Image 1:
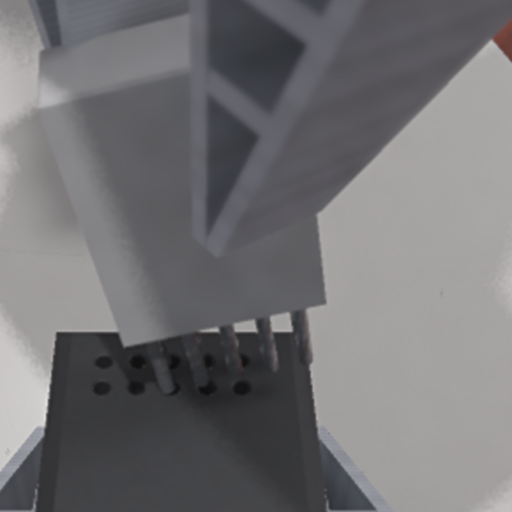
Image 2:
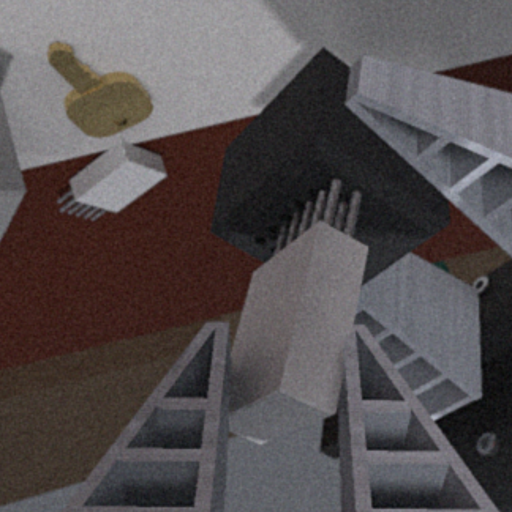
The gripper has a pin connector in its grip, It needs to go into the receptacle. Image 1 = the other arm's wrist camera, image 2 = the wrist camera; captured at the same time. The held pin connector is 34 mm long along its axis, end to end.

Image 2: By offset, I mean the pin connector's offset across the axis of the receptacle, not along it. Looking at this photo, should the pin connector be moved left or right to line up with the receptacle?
It should be moved left.
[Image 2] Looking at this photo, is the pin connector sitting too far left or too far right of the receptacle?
It's sitting too far right.
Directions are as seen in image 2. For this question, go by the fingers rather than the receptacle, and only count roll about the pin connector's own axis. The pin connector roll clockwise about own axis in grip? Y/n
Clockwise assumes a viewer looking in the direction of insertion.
yes
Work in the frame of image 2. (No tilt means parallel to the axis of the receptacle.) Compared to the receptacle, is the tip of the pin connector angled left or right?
Right.
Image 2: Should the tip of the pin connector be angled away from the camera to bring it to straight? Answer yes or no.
yes
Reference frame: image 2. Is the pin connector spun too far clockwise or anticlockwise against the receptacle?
anticlockwise
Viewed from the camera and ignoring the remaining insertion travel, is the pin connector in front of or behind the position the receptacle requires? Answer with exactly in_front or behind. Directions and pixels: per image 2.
in_front
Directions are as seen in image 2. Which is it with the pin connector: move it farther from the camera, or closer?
Move it farther from the camera, 5.2 mm.
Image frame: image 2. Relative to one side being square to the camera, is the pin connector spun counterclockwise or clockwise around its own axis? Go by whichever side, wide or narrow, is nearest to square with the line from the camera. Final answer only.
clockwise
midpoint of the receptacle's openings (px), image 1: (171, 373)
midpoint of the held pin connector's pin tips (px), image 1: (234, 361)
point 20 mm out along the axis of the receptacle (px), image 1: (170, 218)
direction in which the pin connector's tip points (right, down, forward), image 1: [0.20, 0.64, 0.74]
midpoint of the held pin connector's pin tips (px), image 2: (320, 209)
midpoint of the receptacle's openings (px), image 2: (295, 223)
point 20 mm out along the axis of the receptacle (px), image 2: (285, 326)
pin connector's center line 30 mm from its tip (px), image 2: (276, 391)
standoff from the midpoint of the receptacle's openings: 1.7 mm
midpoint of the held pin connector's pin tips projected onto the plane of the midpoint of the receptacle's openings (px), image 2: (320, 201)
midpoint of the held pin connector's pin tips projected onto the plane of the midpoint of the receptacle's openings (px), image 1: (233, 373)
